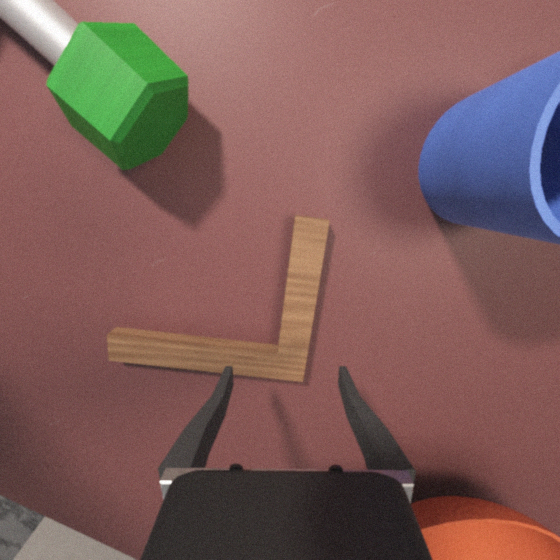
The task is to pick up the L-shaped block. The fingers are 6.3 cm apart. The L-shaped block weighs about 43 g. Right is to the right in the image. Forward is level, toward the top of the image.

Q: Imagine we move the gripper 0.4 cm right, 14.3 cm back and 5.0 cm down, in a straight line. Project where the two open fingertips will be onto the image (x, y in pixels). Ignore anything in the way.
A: [254, 474] and [323, 475]

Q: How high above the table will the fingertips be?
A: 0.5 cm

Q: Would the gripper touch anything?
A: No.

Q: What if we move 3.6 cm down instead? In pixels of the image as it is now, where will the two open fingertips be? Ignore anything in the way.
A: [241, 344] and [329, 344]
